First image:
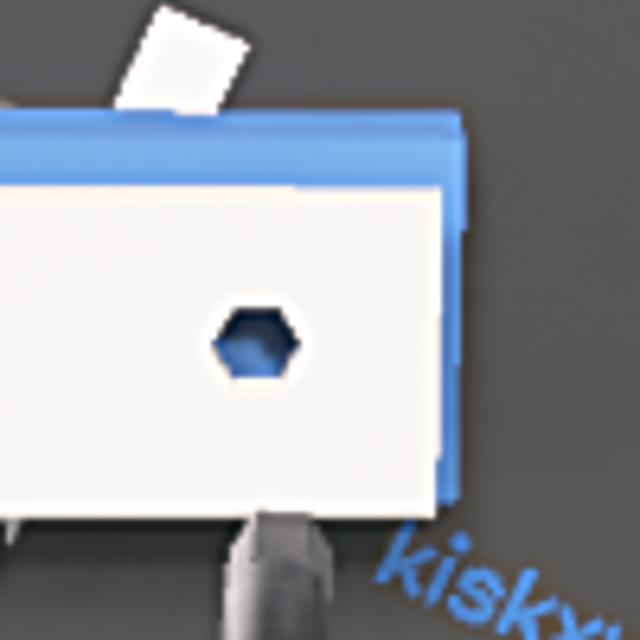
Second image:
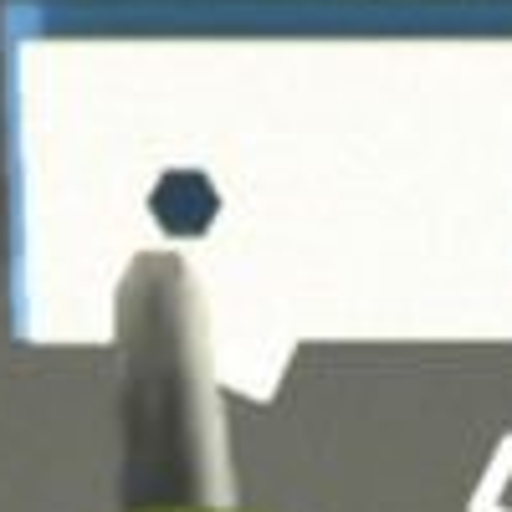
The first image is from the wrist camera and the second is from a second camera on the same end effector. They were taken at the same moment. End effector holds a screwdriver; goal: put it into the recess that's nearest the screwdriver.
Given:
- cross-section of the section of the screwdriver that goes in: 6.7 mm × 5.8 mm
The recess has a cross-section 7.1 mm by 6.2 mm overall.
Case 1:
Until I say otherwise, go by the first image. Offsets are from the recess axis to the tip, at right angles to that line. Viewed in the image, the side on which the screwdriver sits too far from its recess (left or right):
Right

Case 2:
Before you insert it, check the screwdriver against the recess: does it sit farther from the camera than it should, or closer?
Farther

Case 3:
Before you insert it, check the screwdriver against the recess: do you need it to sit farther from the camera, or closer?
Closer

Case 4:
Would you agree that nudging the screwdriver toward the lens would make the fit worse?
No
